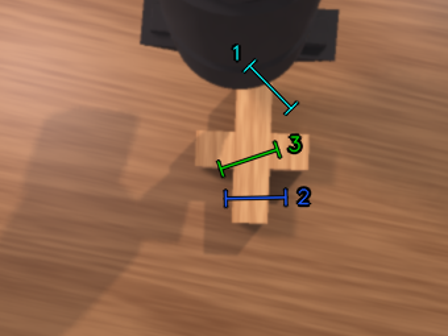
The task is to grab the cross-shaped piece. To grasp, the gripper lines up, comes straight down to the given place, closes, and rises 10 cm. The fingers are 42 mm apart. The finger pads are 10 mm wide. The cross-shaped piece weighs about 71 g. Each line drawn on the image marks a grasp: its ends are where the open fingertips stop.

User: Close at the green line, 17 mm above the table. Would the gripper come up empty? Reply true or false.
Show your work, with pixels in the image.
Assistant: Open fingertips: (220, 168) and (277, 149)
Way in: a finger hits the cross-shaped piece at (291, 152).
Answer: true
